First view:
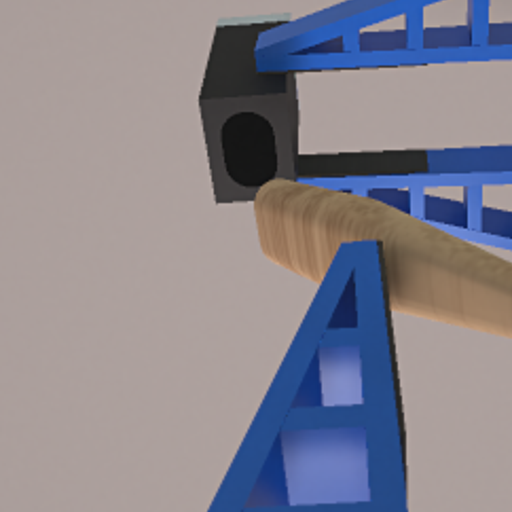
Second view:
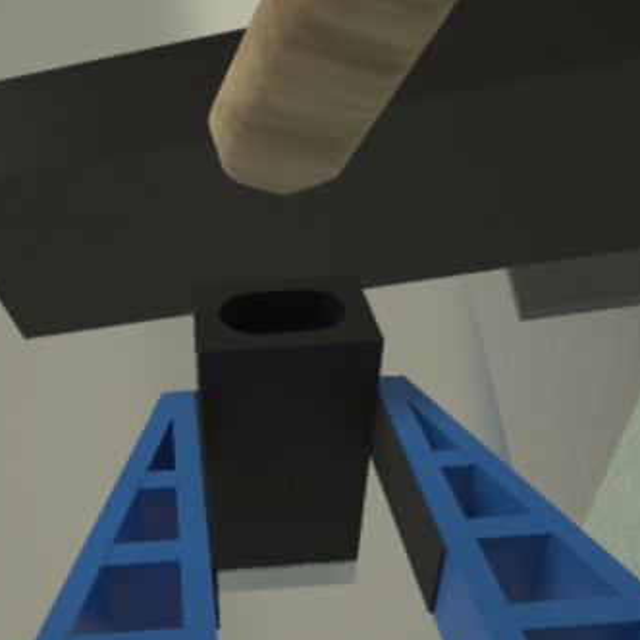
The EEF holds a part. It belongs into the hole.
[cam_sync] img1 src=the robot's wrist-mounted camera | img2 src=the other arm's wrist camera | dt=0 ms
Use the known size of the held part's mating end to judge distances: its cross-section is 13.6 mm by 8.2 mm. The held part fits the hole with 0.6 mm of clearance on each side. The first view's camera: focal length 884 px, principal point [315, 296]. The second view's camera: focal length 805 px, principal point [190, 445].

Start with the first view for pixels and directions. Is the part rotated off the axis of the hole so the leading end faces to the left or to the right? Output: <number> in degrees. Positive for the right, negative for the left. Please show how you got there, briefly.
Leading end at [273, 219]
50 mm back along its center line: [426, 272]
If it were straight, that would be at [258, 444]
The difference has a component of 145.8 px to the right
At about 8.79 px/mm, that's 145.8 / 8.79 = 16.6 mm
Its rear end leans asin(16.6 / 50) = 19° that way, so its leading end points to the left
Answer: -19

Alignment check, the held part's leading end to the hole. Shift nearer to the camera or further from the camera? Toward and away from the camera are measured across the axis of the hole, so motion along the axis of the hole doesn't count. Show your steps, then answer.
The first view: leading end at [273, 219], hole at [249, 150]
The second view: leading end at [260, 169], hole at [282, 310]
Let g be the gap along the axis, d the offset away from the first view's camera, and s the offset to the right in the first view
s ≈ 5.0 mm
In the first view it looks 10.3 mm out along the axis: 0.46 g + 0.89 d - 0.03 s = 10.3
In the second view it looks 13.5 mm out along the axis: 0.86 g + 0.02 d - 0.51 s = 13.5
Solving: g = 18.6 mm, d = 2.1 mm
Answer: Nearer

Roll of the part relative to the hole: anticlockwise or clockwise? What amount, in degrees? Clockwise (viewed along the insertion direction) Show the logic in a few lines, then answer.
Across its leading end, its midline runs from [269, 194] to [277, 243]
Matched to the hole, that would run from [268, 194] to [277, 243]
So it's rolled about 0°
Answer: 0°

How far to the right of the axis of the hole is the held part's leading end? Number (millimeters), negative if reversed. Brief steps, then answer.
Leading end at [273, 219], hole at [249, 150]
Gap along the axis ≈ 18.6 mm
Pushed straight in, it lands at [276, 164]
Its miss has a component of 28.1 px to the right
Scale that way ≈ 5.65 px/mm
Offset = 28.1 / 5.65 = 5.0 mm
Answer: 5.0

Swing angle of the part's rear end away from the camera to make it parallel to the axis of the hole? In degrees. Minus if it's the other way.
26

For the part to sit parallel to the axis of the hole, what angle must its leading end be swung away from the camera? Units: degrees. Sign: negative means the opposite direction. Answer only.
-26

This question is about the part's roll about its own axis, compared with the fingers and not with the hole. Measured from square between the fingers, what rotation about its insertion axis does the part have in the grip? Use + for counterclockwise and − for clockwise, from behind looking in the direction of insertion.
5°
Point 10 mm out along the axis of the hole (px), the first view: [246, 178]
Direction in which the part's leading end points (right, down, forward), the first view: [-0.38, -0.20, 0.90]
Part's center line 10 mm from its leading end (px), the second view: [306, 89]
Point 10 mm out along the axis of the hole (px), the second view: [284, 230]
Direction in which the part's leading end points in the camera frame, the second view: [-0.32, 0.41, 0.85]
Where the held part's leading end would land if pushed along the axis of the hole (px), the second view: [259, 333]

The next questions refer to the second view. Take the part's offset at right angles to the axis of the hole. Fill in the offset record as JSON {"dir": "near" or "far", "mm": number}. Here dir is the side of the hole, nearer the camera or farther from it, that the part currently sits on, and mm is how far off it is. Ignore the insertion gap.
{"dir": "near", "mm": 4.8}

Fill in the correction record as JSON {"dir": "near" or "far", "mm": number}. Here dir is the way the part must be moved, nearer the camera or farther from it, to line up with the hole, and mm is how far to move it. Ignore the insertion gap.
{"dir": "far", "mm": 4.8}
